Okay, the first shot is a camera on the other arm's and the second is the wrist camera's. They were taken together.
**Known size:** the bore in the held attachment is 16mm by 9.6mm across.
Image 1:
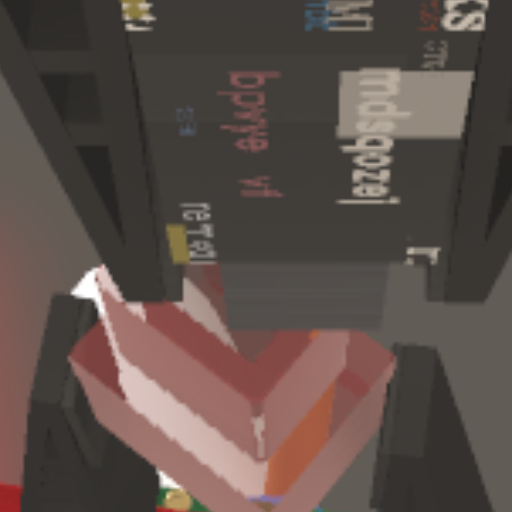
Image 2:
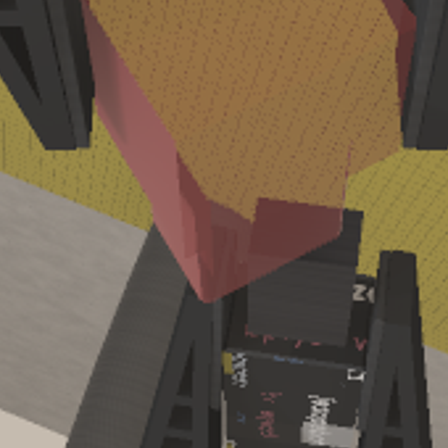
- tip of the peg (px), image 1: (304, 287)
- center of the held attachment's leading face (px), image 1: (222, 283)
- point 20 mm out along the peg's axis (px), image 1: (304, 348)
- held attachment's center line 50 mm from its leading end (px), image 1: (239, 415)
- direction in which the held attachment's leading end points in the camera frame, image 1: [0.00, -0.38, -0.92]
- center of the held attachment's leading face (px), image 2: (246, 225)
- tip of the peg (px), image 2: (306, 231)
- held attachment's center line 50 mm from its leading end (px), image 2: (246, 12)
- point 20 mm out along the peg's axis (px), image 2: (312, 159)
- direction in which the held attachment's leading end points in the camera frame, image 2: [0.00, 0.57, 0.82]
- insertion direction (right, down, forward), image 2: [0.00, 0.57, 0.82]
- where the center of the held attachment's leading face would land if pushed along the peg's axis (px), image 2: (246, 230)
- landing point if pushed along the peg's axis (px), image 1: (221, 278)

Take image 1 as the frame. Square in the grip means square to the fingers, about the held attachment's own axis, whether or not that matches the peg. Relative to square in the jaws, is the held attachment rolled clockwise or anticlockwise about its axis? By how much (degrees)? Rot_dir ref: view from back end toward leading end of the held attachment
anticlockwise, 30 degrees

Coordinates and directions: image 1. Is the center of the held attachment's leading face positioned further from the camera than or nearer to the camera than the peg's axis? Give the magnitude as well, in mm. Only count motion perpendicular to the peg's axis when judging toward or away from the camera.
further, 1.7 mm

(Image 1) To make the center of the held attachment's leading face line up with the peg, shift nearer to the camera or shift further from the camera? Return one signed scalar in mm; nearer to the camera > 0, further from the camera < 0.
1.7

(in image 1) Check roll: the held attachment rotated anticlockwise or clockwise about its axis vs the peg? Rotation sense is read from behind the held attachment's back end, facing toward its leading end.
anticlockwise

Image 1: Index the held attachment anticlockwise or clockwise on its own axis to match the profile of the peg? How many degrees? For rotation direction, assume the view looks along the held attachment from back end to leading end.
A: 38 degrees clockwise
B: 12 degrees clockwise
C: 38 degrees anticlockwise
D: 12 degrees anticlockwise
A

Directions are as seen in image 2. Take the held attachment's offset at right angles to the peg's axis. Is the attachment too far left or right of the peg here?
left
